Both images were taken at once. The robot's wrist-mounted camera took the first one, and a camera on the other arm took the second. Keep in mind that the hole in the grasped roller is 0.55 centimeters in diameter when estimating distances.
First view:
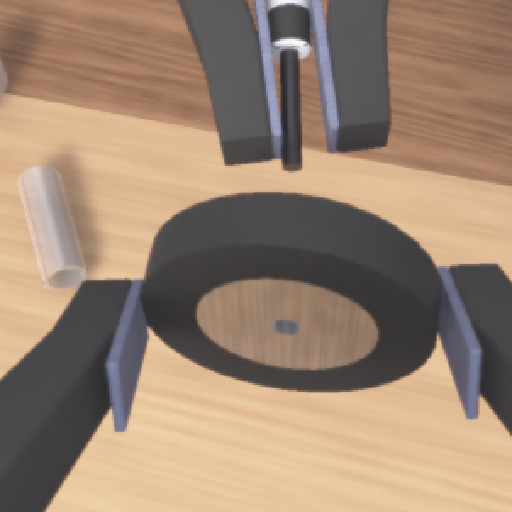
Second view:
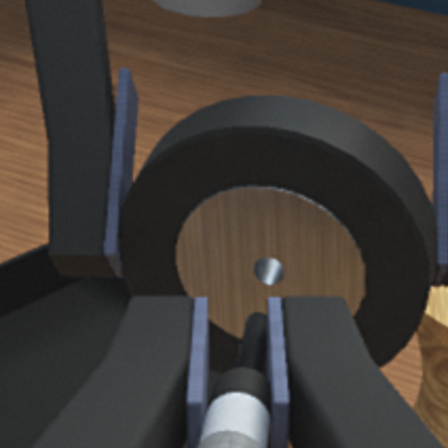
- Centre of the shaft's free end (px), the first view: [292, 167]
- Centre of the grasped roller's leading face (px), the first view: [294, 276]
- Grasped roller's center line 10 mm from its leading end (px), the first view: [287, 322]
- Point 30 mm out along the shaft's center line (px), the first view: [295, 318]
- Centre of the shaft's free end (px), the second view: [258, 323]
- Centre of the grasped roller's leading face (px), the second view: [269, 271]
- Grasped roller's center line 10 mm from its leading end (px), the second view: [281, 238]
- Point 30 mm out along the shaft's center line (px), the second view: [272, 256]
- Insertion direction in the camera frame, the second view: [-0.10, 0.41, -0.91]
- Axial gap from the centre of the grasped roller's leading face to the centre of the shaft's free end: 21.8 mm
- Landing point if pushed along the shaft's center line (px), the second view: [258, 321]
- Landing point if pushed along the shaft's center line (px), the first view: [291, 167]
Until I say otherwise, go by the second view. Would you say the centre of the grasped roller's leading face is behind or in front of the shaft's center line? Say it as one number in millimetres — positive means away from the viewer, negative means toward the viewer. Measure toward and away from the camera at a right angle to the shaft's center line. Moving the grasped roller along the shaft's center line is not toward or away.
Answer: -0.4
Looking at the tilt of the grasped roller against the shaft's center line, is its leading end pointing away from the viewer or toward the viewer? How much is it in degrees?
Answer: 16° away
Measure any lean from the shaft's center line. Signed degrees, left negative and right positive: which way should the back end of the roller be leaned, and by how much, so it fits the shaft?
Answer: -6°
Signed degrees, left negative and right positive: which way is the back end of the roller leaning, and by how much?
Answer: +6°
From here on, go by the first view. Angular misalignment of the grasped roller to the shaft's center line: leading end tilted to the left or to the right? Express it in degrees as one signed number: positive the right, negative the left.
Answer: 9
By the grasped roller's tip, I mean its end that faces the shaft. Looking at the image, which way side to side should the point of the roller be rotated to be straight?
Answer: Left
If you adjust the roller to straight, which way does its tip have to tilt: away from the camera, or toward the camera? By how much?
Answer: Toward the camera, 15 degrees
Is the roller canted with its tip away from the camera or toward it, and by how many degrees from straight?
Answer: Tip away from the camera, 15°
